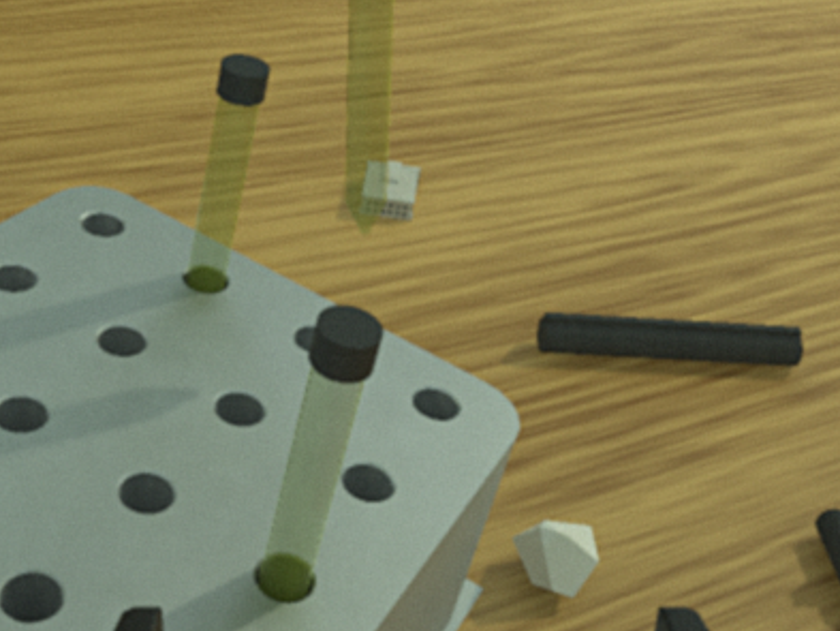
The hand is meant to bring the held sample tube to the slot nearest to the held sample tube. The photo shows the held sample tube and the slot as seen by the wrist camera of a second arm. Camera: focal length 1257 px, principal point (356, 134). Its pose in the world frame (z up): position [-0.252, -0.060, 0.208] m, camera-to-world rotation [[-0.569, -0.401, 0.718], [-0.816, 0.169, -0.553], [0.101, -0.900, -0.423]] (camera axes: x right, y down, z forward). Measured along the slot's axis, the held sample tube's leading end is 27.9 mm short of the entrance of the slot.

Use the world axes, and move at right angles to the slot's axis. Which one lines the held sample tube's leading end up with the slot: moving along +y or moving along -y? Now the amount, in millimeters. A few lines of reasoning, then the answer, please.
Move right ≈ -4.3 mm, along [-0.66, -0.74, -0.11]
Move to the far side ≈ -0.6 mm, along [0.74, -0.67, 0.05]
y: -4.3 × -0.74 + -0.6 × -0.67 = 3.6 mm
Final answer: +y, 3.6 mm
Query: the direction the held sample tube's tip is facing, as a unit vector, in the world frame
[-0.06, -0.05, -1.00]
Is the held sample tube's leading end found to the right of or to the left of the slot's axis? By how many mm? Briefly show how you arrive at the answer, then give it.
Tip at (365, 231), slot at (316, 338)
Gap along the axis ≈ 27.9 mm
Pushed straight in, it lands at (336, 342)
Its miss has a component of 20.6 px right
Scale that way ≈ 4.81 px/mm
Offset = 20.6 / 4.81 = 4.3 mm
Final answer: Right, 4.3 mm
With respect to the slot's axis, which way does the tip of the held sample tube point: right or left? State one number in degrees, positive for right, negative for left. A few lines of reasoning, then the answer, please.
Tip at (365, 231)
30 mm back along its center line: (368, 90)
If it were straight, that would be at (398, 99)
The difference has a component of 31.1 px left
At about 5.35 px/mm, that's 31.1 / 5.35 = 5.8 mm
Its back end leans asin(5.8 / 30) = 11° that way, so its tip points right
Final answer: 11
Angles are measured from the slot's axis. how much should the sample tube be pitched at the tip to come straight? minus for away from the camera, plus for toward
-3°
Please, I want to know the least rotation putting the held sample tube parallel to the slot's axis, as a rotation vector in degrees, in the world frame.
[6, -10, 0]
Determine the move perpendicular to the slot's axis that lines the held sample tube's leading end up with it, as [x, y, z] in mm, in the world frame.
[2.4, 3.5, 0.5]
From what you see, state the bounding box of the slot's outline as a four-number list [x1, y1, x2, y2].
[294, 324, 338, 353]
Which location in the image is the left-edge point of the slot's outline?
(294, 333)
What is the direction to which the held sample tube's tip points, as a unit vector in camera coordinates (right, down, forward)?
[-0.02, 0.91, 0.41]
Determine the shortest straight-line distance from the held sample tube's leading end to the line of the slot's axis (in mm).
4.3 mm
